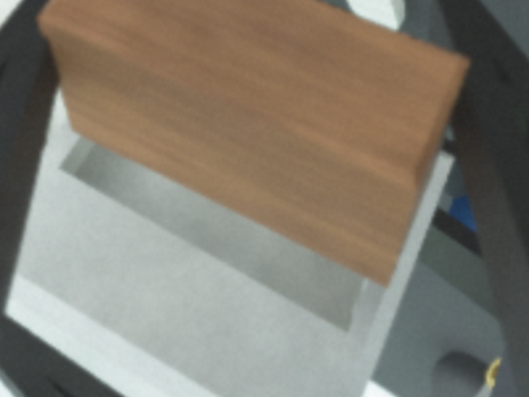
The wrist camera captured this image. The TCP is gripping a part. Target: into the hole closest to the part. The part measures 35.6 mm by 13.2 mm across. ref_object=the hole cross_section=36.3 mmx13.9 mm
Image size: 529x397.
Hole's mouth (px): x=225, y=193
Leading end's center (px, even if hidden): x=249, y=153
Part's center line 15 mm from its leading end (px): x=248, y=77
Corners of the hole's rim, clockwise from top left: x=122, y=74, x=394, y=217, x=347, y=333, x=57, y=168
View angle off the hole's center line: 22°
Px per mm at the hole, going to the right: 8.8
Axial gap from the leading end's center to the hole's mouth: 11.5 mm
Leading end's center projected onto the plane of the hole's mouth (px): x=239, y=195
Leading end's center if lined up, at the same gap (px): x=234, y=150
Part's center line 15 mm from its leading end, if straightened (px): x=265, y=85

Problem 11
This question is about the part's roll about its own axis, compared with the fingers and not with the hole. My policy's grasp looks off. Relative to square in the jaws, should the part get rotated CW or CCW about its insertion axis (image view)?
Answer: CCW

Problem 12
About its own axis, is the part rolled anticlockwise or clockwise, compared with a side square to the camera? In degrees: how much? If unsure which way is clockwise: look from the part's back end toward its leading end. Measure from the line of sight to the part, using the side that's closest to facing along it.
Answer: 27° clockwise

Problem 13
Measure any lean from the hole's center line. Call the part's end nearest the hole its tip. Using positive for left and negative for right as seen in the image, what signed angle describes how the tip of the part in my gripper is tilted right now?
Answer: -6°

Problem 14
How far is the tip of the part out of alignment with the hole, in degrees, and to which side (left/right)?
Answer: 6 degrees, right

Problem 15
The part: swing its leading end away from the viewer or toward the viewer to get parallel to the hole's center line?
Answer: Away

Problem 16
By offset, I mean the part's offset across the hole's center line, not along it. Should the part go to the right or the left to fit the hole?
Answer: It should go to the left.

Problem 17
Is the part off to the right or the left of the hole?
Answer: It's off to the right.
